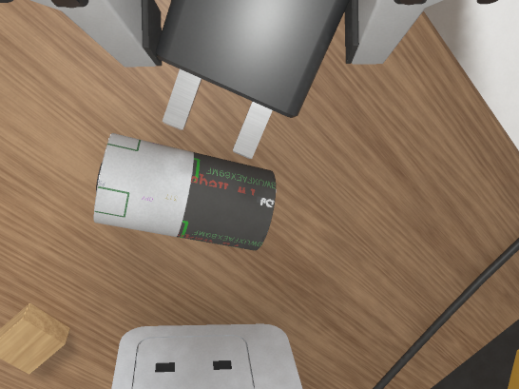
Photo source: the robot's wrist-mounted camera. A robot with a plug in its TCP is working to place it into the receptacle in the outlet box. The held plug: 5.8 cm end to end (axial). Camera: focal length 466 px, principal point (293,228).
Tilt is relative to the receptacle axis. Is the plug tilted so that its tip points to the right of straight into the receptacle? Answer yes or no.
no
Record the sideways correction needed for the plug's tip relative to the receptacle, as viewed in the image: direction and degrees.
Right, 16°
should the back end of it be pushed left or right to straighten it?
left
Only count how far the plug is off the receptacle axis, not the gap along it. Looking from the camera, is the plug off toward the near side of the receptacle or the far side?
Near side
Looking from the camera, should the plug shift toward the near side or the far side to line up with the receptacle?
Far side
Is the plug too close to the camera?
Yes.
